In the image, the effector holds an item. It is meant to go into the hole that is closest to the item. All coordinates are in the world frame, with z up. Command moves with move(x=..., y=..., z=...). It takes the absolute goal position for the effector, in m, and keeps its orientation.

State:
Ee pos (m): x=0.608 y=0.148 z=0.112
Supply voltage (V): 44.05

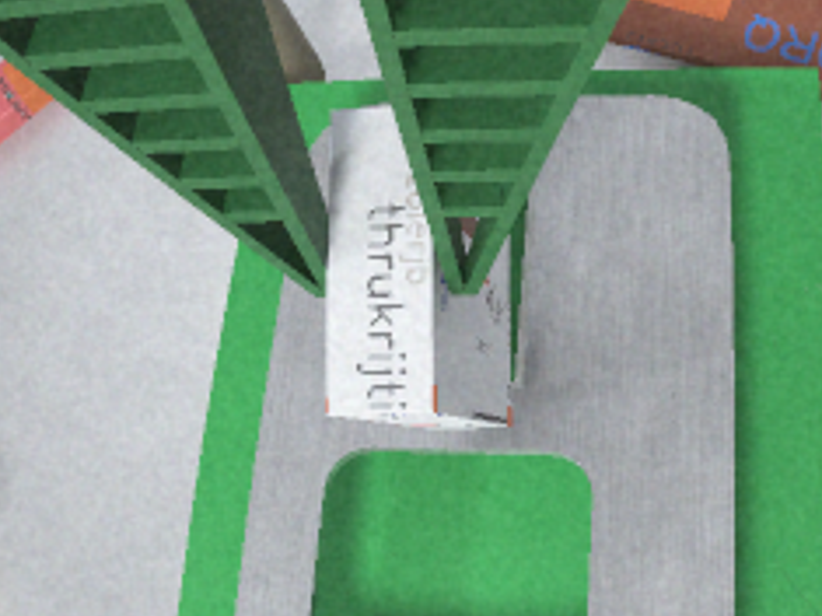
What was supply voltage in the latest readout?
44.05 V
